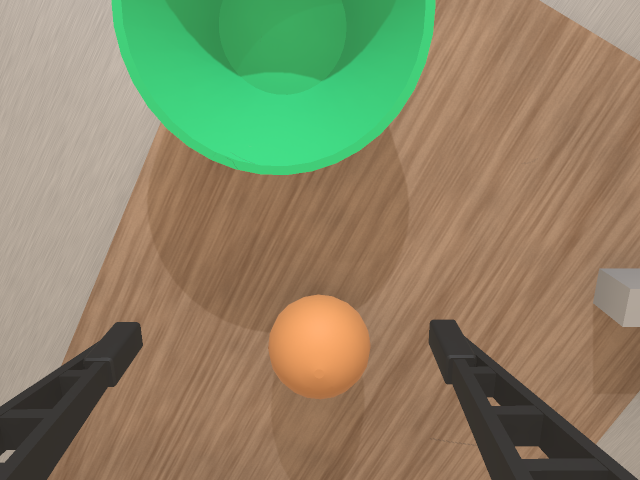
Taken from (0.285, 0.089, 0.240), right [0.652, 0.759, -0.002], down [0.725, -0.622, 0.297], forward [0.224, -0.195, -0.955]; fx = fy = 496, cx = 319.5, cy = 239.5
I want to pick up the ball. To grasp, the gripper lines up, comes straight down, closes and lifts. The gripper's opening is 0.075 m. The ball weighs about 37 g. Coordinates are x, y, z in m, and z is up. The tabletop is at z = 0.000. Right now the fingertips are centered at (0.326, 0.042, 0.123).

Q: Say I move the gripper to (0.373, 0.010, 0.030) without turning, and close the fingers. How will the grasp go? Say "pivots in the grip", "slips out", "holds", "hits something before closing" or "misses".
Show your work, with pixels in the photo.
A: Open fingertips: (236, 347) and (394, 346)
Their height above the table: 0.030 m
Way in: clear.
The fingers overlap it by 0.020 m from their tips.
Width at the pads: 0.047 m
Once gripped, the pads press on it about 10° from head-on.
Weight: about 37 g
Center of mass: (319, 345), 0.002 m horizontally from the middle of where it's gripped
The pads can hold that.
Answer: holds
